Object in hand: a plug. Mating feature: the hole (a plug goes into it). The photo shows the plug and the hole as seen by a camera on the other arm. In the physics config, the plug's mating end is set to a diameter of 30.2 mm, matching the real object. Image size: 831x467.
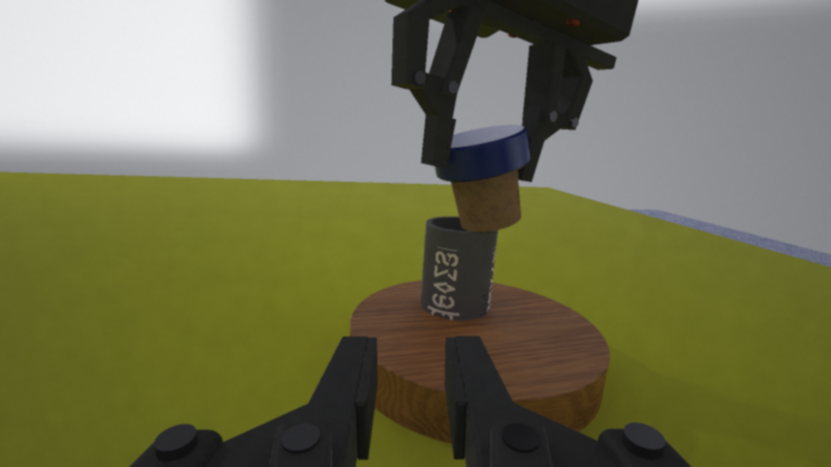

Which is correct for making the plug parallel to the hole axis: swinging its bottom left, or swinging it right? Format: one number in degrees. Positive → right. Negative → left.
-14.4

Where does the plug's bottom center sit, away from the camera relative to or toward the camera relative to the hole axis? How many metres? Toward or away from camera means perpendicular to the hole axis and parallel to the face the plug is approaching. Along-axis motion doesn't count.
Can't tell exactly from this view: somewhere between 0.0070 m toward and 0.0030 m away. I'd look again from closer, or from another side.

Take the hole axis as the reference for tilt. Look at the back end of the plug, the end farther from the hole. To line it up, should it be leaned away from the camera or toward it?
Away
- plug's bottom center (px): (490, 220)
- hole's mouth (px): (461, 223)
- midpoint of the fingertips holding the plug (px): (479, 173)
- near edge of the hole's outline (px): (460, 230)
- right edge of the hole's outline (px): (493, 226)
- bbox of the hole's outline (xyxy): [431, 217, 492, 231]
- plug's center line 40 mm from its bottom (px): (477, 136)
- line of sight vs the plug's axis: 69.5 deg
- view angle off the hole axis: 77.6 deg
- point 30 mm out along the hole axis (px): (467, 162)
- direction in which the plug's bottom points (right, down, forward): [0.21, 0.91, 0.35]
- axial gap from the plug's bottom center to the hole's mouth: 0.0043 m
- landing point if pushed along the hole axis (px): (489, 228)
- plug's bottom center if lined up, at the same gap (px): (462, 215)
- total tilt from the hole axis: 17.0 deg
